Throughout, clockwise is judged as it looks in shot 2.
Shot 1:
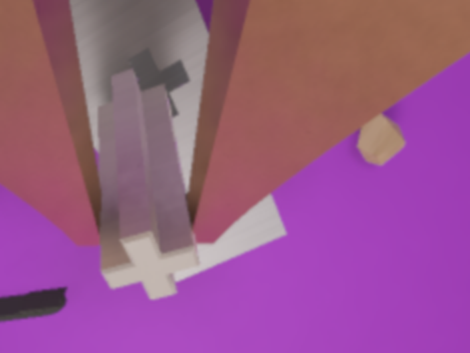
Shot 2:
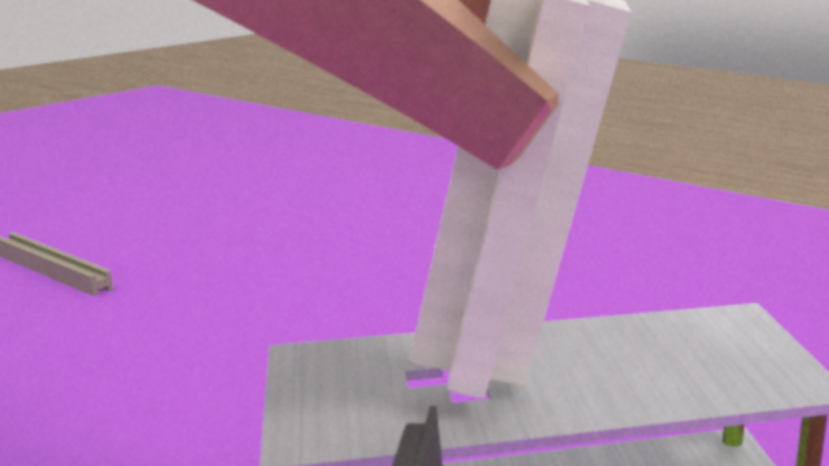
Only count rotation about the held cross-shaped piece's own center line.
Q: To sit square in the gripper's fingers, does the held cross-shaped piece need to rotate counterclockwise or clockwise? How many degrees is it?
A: 17° clockwise
